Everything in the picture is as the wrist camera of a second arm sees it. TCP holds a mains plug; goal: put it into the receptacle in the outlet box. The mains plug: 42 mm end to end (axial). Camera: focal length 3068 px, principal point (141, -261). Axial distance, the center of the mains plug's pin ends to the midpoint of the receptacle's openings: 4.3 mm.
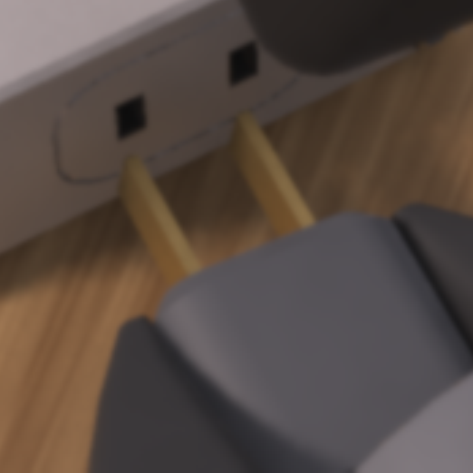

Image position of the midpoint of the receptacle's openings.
(187, 90)
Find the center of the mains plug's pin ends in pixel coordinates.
(181, 147)
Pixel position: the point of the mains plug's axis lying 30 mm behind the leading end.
(326, 401)
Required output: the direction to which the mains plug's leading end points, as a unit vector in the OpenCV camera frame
[-0.45, -0.74, 0.50]
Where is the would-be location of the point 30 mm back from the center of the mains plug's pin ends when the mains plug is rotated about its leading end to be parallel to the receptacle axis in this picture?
(326, 401)
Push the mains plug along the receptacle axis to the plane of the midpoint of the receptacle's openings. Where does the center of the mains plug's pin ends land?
(161, 113)
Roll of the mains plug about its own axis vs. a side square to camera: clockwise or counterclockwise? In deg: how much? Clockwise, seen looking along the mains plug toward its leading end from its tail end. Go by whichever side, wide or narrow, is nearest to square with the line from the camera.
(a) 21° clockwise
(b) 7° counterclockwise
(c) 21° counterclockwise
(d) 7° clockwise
a
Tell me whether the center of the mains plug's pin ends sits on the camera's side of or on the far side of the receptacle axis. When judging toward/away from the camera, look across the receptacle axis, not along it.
far side
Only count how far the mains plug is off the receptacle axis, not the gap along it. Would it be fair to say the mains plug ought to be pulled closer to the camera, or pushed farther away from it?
pulled
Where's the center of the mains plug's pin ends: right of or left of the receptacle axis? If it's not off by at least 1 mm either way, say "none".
left
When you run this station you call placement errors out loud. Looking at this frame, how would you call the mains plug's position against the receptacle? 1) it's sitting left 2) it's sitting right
1
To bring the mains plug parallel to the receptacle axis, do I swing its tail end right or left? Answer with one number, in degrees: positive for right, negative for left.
0
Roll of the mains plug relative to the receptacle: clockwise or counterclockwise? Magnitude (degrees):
clockwise, 10°
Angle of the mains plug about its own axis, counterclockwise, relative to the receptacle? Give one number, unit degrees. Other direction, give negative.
-10
